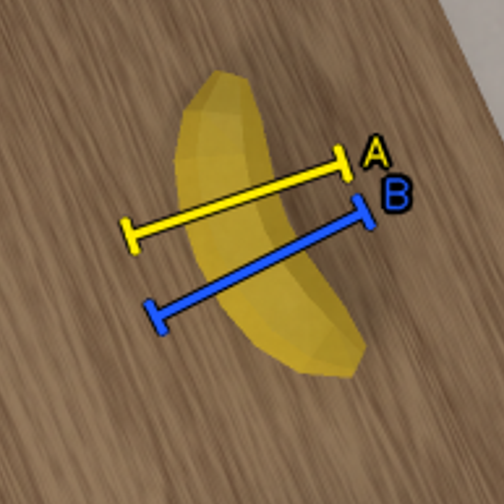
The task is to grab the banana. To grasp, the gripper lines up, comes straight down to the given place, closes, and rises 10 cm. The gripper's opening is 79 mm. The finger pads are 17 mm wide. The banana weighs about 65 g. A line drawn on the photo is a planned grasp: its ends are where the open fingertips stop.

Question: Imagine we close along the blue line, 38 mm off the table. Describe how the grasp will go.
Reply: The fingers miss it, and close on air.
